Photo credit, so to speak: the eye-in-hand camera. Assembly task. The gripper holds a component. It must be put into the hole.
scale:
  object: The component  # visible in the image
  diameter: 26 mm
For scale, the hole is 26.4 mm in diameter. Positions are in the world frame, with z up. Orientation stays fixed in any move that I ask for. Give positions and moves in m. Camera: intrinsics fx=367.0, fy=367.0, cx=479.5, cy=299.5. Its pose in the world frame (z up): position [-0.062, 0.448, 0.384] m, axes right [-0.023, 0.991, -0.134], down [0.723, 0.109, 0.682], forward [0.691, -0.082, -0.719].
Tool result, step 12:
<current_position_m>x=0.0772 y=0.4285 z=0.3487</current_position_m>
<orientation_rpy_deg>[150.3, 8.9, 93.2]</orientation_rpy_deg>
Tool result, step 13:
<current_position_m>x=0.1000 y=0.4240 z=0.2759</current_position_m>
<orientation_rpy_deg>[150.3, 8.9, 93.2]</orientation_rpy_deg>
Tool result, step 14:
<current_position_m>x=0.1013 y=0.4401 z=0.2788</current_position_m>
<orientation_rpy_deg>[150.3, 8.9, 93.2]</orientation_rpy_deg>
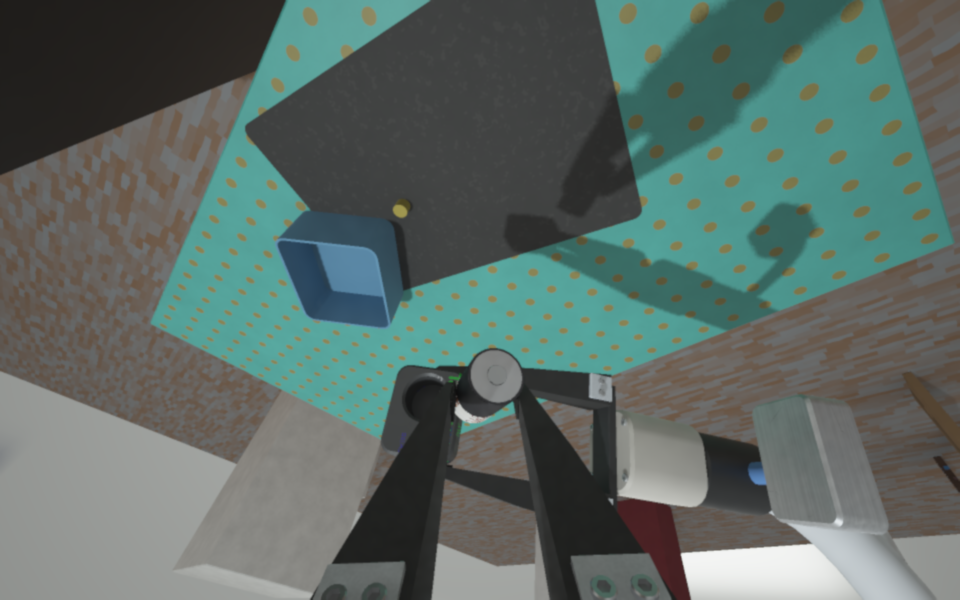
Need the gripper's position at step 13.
x=0.1000 y=0.4240 z=0.2759
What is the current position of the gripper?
x=0.1013 y=0.4401 z=0.2788
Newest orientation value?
[150.3, 8.9, 93.2]
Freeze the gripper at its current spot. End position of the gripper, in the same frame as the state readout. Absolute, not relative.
x=0.1013 y=0.4401 z=0.2788
